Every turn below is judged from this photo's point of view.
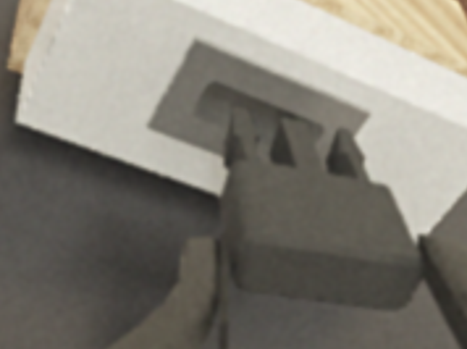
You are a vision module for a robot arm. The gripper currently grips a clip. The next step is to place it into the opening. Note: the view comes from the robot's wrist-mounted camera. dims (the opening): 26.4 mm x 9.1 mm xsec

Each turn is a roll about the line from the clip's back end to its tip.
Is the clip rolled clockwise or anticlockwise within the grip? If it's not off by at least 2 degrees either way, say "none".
Clockwise
